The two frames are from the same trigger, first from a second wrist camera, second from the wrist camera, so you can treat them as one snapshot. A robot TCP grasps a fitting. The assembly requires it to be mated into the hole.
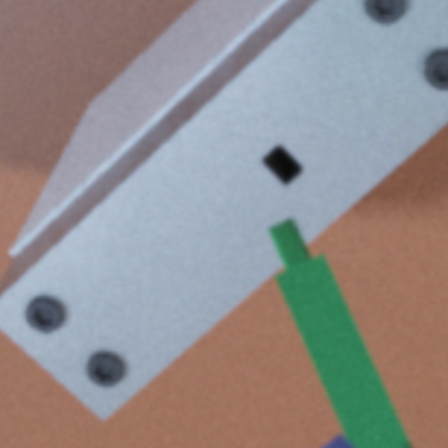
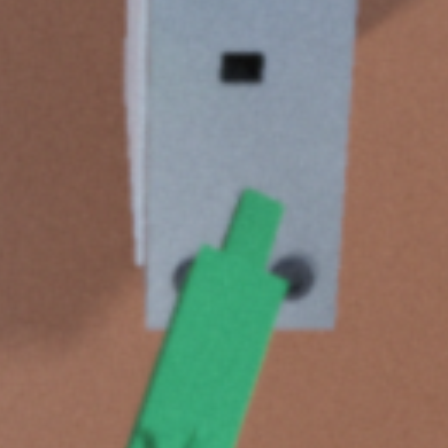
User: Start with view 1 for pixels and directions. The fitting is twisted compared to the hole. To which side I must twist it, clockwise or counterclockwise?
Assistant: Counterclockwise
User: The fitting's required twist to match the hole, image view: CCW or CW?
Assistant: CCW
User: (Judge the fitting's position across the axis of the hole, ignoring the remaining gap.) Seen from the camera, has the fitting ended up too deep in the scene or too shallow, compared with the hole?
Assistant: Too shallow
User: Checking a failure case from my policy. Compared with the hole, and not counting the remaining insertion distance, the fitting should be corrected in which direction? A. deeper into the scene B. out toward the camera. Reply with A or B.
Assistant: A
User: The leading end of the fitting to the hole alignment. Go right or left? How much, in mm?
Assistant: left, 2.1 mm
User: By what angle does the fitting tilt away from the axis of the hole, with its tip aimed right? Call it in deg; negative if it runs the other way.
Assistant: -16
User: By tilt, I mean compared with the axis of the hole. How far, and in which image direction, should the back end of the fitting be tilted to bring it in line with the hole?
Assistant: 16° to the left
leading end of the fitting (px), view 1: [287, 237]
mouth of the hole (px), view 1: [282, 165]
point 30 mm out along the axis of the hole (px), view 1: [256, 274]
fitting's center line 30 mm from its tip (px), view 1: [356, 392]
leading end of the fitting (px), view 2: [259, 207]
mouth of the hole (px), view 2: [242, 68]
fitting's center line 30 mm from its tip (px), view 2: [190, 414]
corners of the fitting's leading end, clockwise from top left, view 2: [245, 184], [287, 204], [273, 230], [232, 211]
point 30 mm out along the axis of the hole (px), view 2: [267, 182]
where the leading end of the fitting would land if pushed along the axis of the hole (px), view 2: [238, 105]
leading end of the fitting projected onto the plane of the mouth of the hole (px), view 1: [306, 145]
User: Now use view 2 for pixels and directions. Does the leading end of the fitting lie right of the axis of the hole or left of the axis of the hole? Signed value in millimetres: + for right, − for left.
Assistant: -1.0
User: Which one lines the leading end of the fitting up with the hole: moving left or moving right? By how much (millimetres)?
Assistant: right, 1.0 mm
